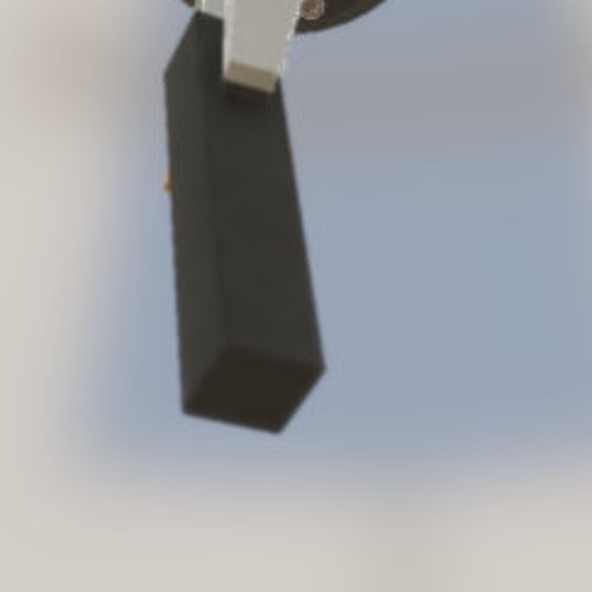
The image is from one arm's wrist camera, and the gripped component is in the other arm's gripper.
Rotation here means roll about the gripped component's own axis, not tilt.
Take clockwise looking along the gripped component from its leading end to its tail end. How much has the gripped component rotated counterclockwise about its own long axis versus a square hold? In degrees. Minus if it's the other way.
-11
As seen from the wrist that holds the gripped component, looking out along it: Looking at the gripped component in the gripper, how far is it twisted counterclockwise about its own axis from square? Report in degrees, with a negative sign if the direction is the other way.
11
